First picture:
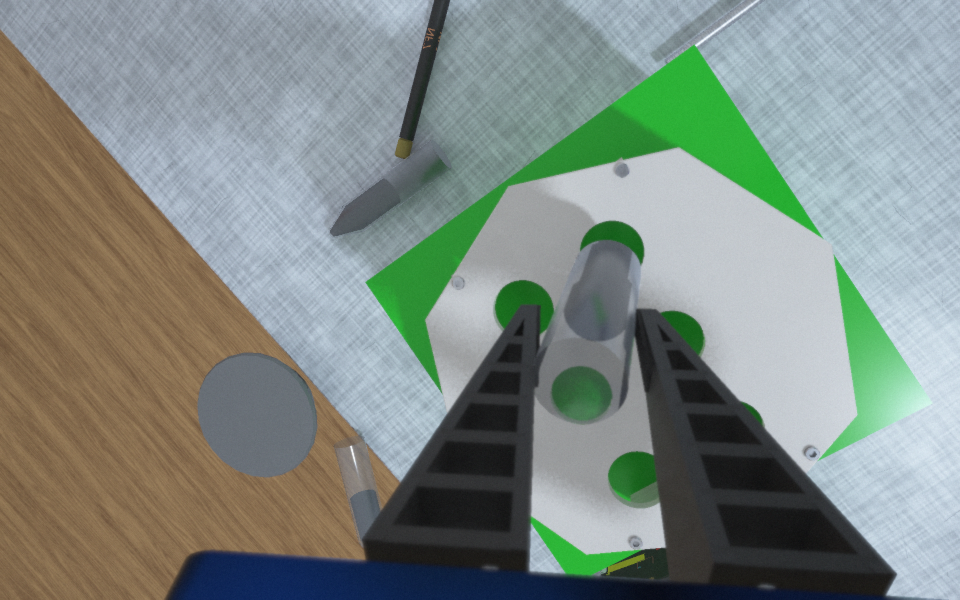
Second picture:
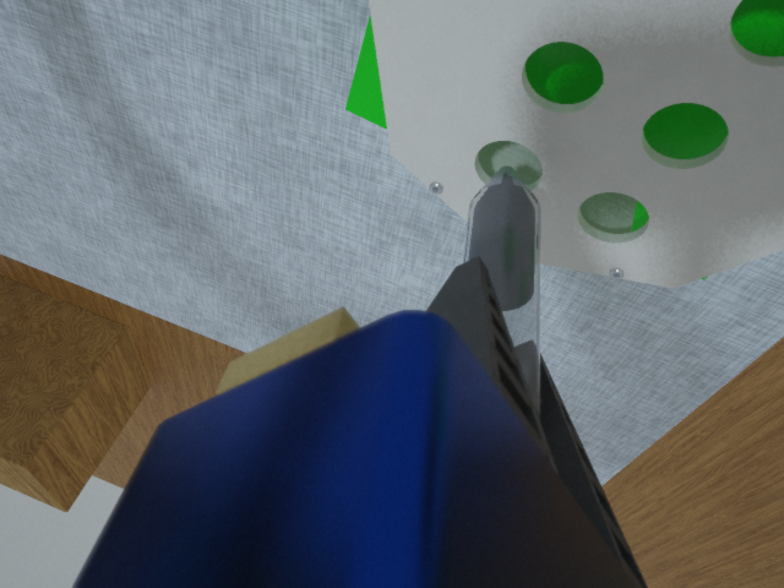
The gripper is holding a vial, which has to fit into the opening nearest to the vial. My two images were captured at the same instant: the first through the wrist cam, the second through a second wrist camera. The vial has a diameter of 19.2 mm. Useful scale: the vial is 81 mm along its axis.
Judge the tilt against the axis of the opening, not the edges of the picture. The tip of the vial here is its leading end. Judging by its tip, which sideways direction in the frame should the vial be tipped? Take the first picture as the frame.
Left
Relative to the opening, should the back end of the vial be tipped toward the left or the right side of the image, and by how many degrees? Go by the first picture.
Toward the right side, 3 degrees
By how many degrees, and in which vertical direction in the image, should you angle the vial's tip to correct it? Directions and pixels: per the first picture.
12° down
